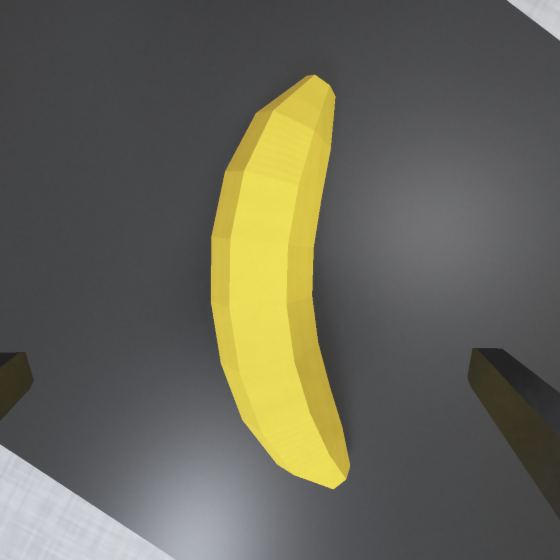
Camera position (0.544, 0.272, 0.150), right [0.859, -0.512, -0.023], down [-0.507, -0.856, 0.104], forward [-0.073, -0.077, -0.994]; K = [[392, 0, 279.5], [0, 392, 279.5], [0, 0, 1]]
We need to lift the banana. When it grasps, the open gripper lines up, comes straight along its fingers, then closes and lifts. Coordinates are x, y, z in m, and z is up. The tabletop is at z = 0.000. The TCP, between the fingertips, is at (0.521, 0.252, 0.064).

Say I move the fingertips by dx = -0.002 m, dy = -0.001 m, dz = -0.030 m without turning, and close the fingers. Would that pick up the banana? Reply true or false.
false

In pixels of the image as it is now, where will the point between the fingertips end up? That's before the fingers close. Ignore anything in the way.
(254, 338)

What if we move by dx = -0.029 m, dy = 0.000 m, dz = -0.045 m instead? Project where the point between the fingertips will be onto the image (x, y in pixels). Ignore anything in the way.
(190, 363)
